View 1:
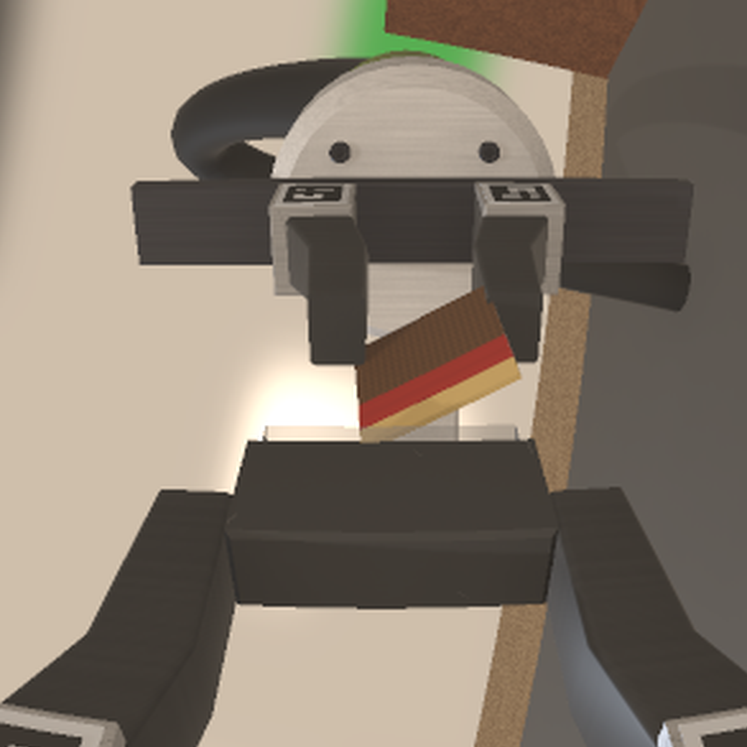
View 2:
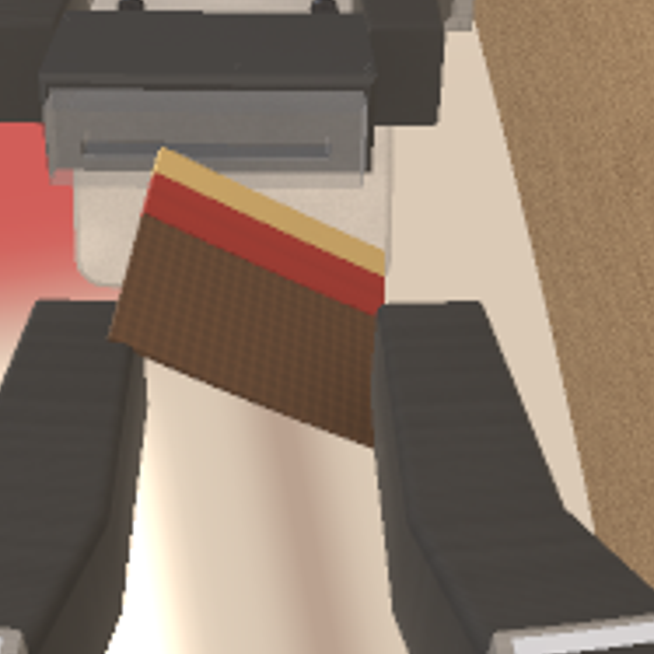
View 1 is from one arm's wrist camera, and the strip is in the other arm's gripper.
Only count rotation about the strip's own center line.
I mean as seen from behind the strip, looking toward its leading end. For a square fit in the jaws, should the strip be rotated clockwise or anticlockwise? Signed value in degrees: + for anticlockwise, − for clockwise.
28
